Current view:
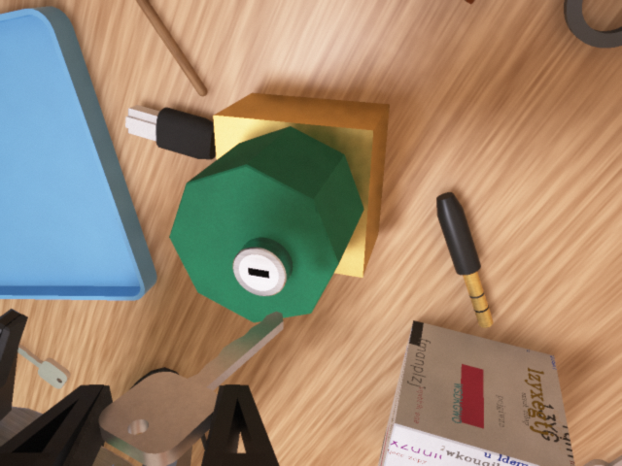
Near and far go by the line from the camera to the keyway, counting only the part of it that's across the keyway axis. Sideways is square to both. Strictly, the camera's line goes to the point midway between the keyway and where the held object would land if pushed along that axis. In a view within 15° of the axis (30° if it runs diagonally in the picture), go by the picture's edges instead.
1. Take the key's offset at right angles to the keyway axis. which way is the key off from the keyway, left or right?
right
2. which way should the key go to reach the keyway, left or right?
left
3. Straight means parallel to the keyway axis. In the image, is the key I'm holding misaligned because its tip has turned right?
Yes
